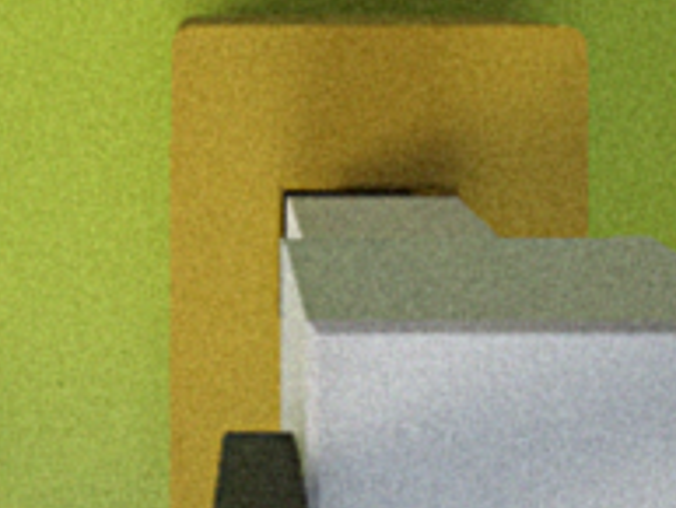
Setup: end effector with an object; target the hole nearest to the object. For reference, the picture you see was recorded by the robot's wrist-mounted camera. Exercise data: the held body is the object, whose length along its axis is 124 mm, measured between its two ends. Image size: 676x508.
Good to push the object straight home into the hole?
Yes. It's lined up and straight, so guide it straight in.

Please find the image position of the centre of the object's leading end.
[372, 258]

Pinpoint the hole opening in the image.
[368, 251]

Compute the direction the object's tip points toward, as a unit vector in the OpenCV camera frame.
[-0.02, 0.03, 1.00]

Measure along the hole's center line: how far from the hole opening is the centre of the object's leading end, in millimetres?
Unclear when looking along the axis: probably 0 to 15 mm. A look from the side would settle it.

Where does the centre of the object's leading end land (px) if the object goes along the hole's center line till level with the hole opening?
[367, 250]

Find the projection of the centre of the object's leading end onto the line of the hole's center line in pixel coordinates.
[373, 259]
